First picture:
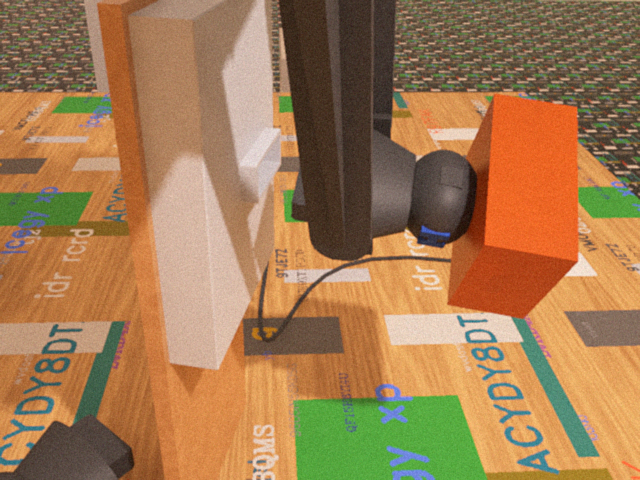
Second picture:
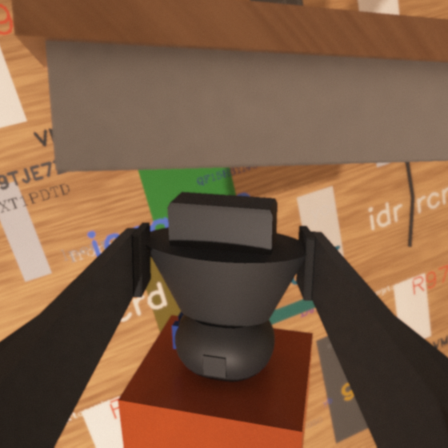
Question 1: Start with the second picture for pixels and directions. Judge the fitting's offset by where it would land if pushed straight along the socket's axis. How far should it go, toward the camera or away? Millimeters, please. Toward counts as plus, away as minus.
-3 mm
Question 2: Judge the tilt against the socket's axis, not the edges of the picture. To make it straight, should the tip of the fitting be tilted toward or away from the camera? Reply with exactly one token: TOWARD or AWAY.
AWAY
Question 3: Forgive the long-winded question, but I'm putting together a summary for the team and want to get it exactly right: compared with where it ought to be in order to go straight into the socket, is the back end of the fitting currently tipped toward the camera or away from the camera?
Away
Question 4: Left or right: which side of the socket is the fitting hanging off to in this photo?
left
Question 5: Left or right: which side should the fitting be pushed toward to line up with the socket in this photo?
right
